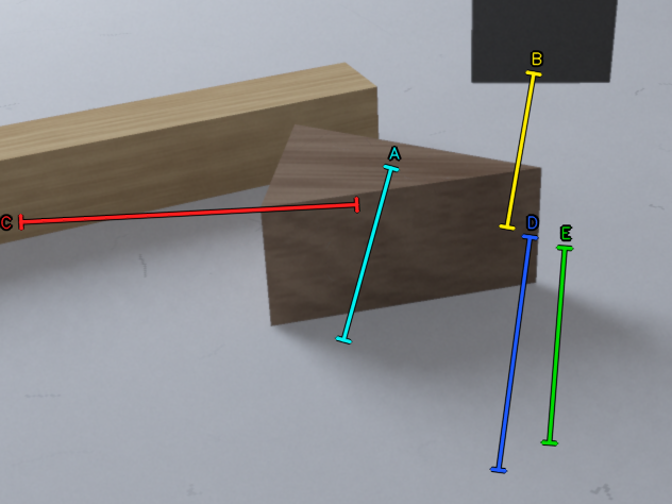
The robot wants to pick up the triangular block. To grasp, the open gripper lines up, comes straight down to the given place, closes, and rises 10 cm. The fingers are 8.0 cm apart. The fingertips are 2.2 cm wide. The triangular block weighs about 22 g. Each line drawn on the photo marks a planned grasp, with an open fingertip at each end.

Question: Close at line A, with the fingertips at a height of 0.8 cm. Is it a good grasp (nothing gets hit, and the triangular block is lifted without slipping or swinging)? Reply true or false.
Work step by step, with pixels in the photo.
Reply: Open fingertips: [343, 339] and [391, 168]
Way in: clear.
The fingers overlap it by 2.0 cm from their tips.
Width at the pads: 3.6 cm
Once gripped, the pads press on it about 20° from head-on.
Weight: about 22 g
Center of mass: [367, 222], 0.0 cm horizontally from the middle of where it's gripped
The pads can hold that.
Answer: true
